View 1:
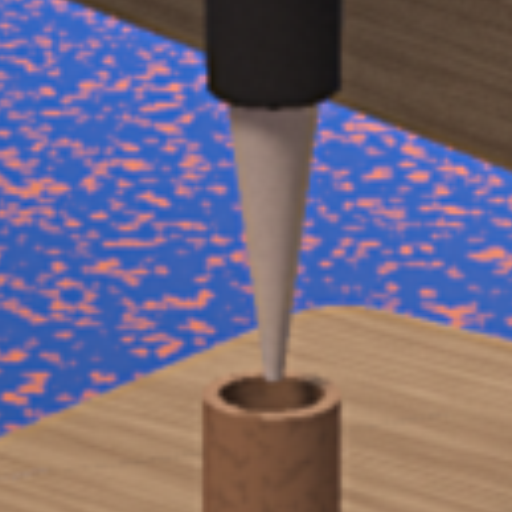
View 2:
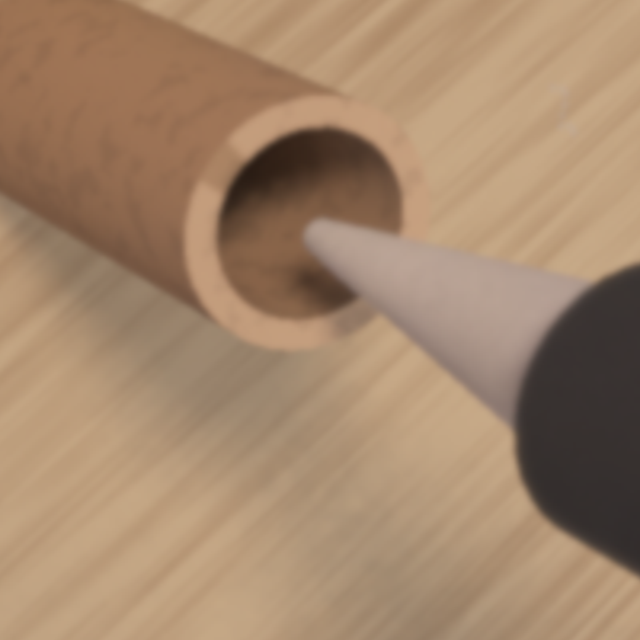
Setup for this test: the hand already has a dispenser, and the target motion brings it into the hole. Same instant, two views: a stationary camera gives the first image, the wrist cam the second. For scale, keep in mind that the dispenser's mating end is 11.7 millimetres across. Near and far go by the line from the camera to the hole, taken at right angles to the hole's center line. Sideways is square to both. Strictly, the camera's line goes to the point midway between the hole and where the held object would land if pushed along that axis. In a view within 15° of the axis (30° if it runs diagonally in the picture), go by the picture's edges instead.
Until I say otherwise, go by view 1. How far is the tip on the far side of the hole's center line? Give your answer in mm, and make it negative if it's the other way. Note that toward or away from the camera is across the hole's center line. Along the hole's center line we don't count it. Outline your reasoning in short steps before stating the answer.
View 1: tip at (274, 377), hole at (271, 393)
View 2: tip at (320, 236), hole at (312, 223)
Let g be the gap along the axis, d the offset away from view 1's camera, and s the offset to the right in view 1
s ≈ 0.4 mm
In view 1 it looks 2.0 mm out along the axis: 0.94 g + 0.35 d = 2.0
In view 2 it looks 0.9 mm out along the axis: 0.51 g + 0.82 d + 0.24 s = 0.9
Solving: g = 2.3 mm, d = -0.4 mm
Answer: -0.4
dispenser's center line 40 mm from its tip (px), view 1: (273, 69)
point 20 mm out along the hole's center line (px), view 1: (271, 242)
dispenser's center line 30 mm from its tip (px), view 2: (567, 363)
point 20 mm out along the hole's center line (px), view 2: (466, 302)
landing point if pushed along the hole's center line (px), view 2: (303, 227)
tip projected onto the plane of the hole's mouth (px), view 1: (274, 394)

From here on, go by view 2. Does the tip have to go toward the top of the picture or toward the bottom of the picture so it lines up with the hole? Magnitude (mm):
up, 0.5 mm

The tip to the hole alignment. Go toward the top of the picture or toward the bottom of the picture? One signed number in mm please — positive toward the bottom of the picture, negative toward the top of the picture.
-0.5
